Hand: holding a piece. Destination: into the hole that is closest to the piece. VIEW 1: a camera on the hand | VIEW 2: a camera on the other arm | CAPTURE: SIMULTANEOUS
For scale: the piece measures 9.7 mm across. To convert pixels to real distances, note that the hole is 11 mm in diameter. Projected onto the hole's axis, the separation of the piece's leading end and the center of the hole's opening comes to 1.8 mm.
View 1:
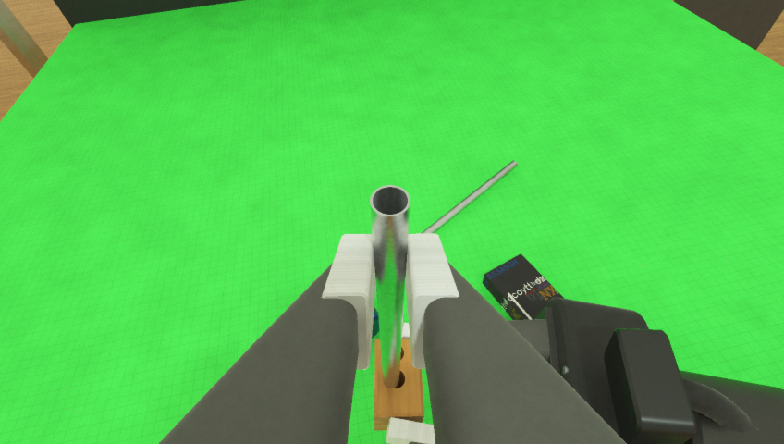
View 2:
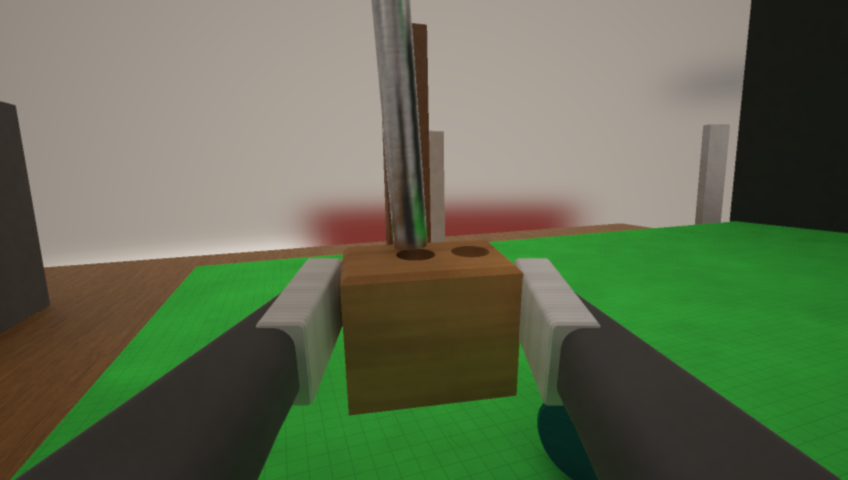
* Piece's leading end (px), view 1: (391, 379)
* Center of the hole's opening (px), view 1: (396, 378)
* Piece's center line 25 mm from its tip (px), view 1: (391, 367)
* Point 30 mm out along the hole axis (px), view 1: (398, 361)
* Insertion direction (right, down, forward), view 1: [-0.05, 0.63, 0.77]
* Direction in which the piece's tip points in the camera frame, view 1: [-0.01, 0.59, 0.81]
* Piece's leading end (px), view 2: (410, 245)
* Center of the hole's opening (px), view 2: (415, 254)
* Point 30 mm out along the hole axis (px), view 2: (414, 144)
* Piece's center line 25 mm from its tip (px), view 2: (403, 155)
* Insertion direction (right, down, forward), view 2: [0.01, 0.96, 0.26]
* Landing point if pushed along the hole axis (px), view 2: (410, 251)
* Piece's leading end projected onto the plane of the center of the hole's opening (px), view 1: (391, 380)
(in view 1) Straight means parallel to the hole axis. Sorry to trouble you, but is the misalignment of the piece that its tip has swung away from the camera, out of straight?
Yes
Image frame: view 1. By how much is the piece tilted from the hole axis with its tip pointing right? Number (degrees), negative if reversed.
+2
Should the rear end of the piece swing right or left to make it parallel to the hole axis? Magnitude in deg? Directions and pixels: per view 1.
2° right
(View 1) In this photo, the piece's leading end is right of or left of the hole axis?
Left
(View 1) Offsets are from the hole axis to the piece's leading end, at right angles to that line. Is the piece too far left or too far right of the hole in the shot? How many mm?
Left, 2.8 mm
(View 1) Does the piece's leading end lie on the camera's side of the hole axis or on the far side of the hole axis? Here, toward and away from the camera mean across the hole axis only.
Camera's side
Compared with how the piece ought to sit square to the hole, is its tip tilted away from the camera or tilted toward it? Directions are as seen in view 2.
Toward it
